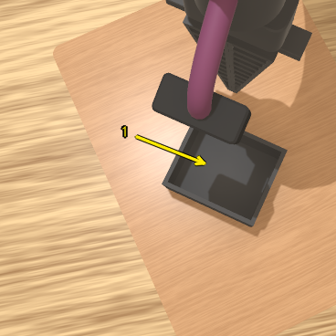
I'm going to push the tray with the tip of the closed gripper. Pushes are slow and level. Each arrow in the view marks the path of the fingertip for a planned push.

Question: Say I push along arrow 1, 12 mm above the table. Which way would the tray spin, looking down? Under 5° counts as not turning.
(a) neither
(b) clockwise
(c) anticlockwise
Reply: a
